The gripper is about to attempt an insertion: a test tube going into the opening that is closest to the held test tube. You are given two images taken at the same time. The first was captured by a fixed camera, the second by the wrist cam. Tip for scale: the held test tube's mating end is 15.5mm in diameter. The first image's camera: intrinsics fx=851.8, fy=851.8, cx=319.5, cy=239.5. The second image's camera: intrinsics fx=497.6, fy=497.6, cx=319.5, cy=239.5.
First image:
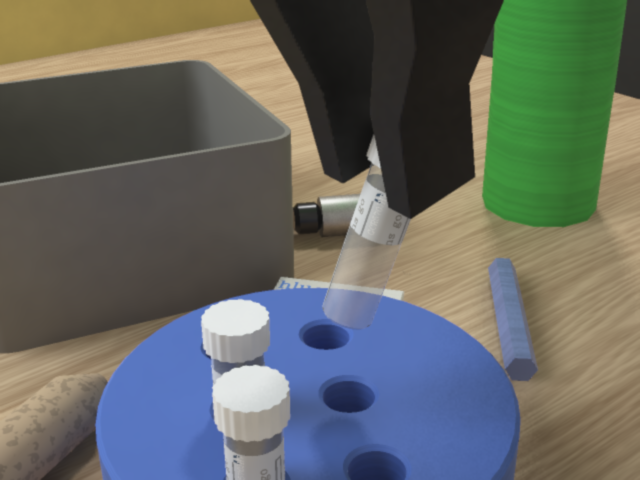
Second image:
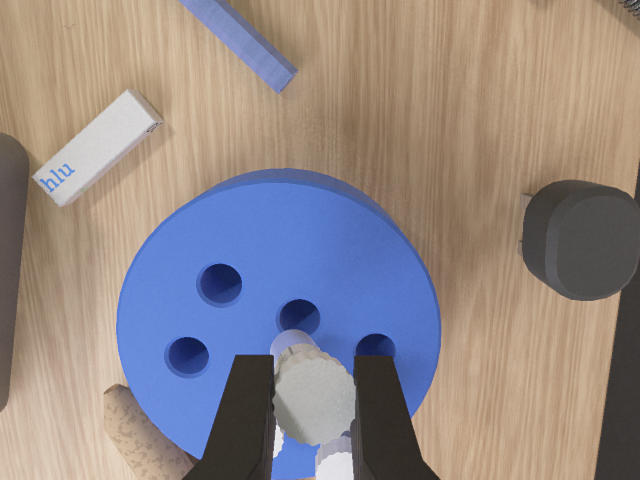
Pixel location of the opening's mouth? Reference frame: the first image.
(348, 393)
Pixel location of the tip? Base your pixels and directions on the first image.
(346, 316)
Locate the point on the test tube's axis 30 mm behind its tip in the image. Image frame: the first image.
(378, 227)
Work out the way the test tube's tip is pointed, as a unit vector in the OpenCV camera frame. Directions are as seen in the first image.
[-0.29, 0.87, 0.40]
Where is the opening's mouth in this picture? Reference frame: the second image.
(299, 319)
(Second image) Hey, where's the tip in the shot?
(292, 351)
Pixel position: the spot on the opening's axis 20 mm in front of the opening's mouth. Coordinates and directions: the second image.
(297, 342)
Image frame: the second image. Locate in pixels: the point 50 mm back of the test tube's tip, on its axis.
(311, 391)
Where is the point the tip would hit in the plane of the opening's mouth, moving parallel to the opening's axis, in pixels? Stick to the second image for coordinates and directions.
(296, 320)
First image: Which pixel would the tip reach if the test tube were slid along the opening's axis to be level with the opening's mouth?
(345, 391)
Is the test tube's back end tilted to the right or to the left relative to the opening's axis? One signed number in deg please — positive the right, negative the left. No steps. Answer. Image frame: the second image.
6
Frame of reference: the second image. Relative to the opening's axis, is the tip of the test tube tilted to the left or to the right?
left
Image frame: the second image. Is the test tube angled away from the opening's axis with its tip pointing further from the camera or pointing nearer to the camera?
further
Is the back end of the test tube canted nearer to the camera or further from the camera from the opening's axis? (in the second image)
nearer
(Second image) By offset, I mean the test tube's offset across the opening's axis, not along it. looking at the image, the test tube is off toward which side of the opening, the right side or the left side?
the left side
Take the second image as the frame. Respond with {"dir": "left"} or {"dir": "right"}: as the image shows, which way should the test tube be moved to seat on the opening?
{"dir": "right"}
